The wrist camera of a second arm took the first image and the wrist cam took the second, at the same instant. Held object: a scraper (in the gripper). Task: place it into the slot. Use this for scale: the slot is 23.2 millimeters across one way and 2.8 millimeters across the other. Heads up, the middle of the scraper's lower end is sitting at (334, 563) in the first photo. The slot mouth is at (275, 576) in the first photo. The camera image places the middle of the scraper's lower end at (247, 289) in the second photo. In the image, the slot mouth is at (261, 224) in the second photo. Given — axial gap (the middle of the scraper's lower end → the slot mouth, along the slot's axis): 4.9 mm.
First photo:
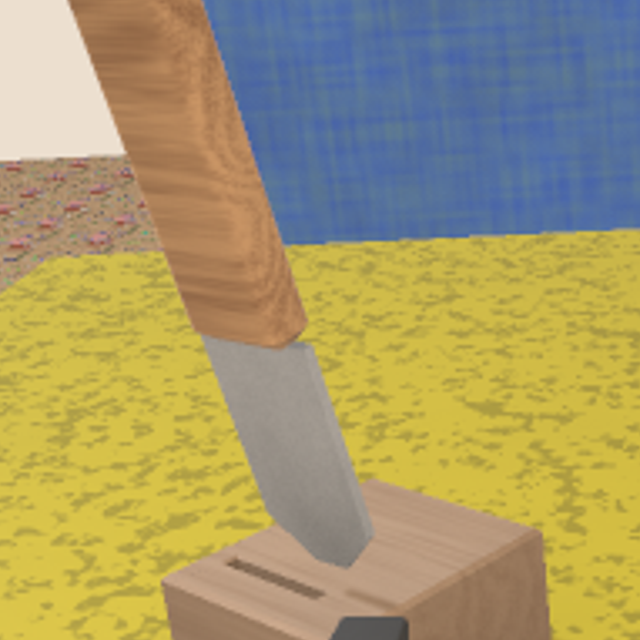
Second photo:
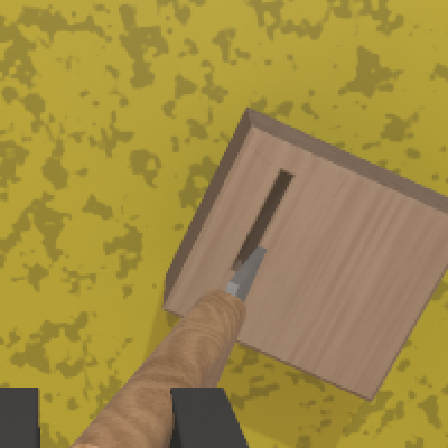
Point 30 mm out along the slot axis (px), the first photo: (248, 409)
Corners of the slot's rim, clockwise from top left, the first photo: (224, 562), (237, 556), (328, 591), (315, 597)
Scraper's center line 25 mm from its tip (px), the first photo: (288, 433)
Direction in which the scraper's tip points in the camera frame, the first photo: [0.18, 0.82, 0.54]
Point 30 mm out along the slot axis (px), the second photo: (270, 265)
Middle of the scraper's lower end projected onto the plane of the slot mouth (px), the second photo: (246, 282)
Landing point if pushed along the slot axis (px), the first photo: (338, 589)
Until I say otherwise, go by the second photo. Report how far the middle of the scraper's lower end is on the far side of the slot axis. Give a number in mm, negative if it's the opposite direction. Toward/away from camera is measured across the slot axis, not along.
11.9
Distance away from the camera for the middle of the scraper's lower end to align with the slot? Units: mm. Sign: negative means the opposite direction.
-11.9
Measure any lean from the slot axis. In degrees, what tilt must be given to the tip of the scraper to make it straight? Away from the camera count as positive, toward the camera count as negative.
-7°
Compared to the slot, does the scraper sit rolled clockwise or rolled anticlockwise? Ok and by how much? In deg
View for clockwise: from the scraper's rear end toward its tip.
4 degrees anticlockwise
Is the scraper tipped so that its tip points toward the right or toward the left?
Its tip points toward the right.
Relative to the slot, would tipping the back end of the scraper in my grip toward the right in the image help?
Yes
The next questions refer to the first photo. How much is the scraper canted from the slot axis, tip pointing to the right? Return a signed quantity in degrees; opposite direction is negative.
10
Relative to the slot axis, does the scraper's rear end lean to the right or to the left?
Left
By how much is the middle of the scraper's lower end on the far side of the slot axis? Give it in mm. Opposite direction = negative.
-8.5
